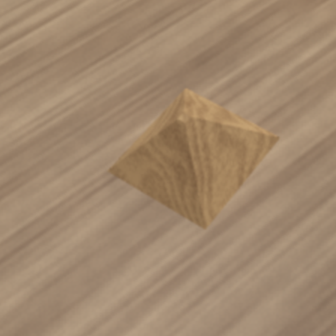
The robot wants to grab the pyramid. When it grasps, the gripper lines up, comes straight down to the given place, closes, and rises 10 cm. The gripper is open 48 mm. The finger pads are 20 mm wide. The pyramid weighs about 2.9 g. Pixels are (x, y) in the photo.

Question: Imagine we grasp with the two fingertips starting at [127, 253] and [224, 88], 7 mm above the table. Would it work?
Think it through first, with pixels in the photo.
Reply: Way in: clear.
The fingers overlap it by 9 mm from their tips.
They meet a corner or a slope.
That's too steep for friction to hold.
Answer: No
